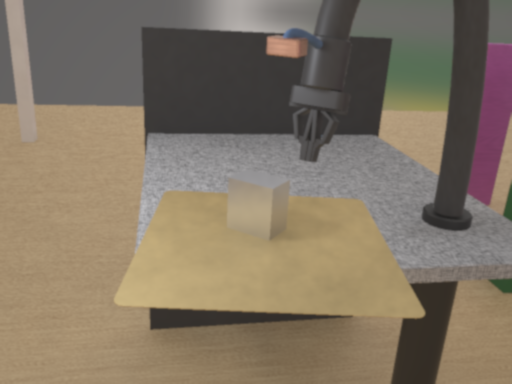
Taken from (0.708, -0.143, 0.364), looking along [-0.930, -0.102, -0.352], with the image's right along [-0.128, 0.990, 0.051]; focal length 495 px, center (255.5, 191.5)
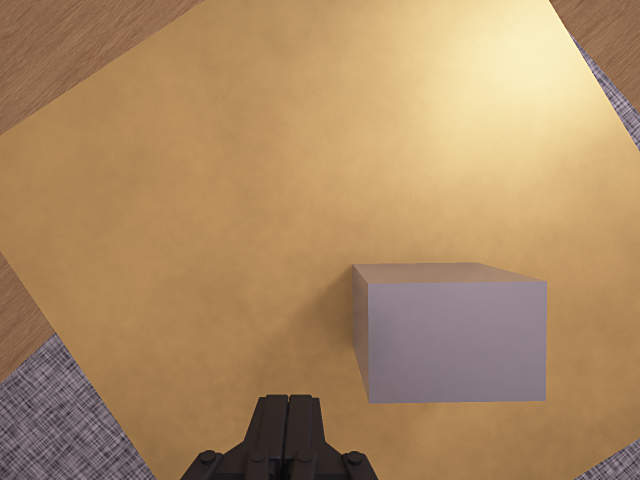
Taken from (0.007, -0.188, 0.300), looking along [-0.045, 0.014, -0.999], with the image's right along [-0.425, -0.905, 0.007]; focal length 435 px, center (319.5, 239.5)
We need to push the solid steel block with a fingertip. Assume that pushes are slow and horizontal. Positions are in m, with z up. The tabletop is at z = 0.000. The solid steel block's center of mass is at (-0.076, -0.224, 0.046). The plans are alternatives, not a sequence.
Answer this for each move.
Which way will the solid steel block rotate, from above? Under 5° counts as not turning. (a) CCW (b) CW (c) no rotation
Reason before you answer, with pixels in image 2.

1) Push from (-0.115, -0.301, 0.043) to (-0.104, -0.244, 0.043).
Center of mass: (432, 320)
Path: (574, 323) to (480, 348)
Looking along the push, its line passes 0.025 m left of the center of mass.
Pushing on the left turns it clockwise.
Answer: b

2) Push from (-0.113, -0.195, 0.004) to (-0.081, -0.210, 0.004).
Center of mass: (432, 320)
Path: (400, 372) to (400, 322)
Looking along the push, its line passes 0.011 m left of the center of mass.
Pushing on the left turns it clockwise.
Answer: b
